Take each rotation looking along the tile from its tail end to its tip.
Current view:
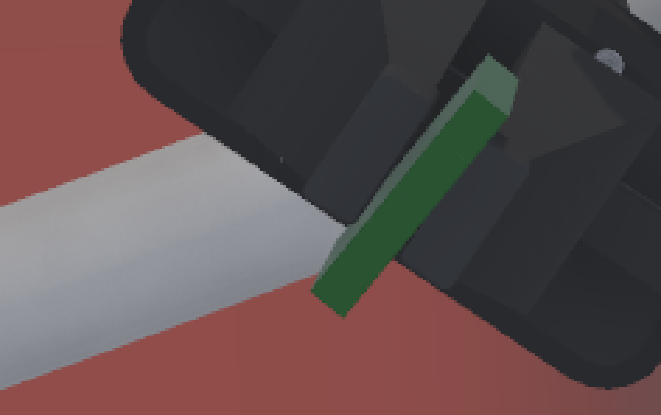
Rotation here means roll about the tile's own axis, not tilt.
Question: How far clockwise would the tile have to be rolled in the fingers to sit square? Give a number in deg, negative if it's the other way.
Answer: 5
